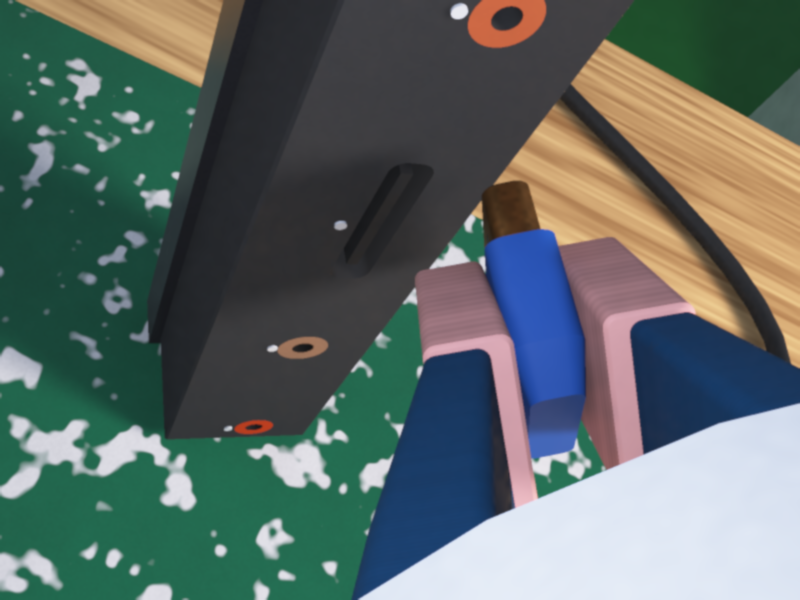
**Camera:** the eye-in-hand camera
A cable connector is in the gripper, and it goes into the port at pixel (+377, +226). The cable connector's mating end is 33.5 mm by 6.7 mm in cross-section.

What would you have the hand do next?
Twist the cable connector 28° clockwise, as seen from its rear end. Shift the cable connector 19.2 mm left and 2.2 mm away from the camera. Then guide it straight in.

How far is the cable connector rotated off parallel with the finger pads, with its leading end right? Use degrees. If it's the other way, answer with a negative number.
-1

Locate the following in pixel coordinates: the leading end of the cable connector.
(505, 241)

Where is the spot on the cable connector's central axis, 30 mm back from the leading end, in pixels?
(553, 425)

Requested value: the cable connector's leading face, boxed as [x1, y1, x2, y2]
[481, 180, 528, 290]

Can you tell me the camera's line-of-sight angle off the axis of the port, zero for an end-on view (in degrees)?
58°

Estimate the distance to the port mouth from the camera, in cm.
14.0 cm

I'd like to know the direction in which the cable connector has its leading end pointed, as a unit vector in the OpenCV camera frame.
[-0.16, -0.88, 0.46]

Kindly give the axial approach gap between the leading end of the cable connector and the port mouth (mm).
9.0 mm

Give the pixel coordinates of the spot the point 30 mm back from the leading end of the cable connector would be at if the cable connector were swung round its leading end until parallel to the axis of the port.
(553, 425)

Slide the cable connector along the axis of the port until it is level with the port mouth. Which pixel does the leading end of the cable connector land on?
(493, 193)
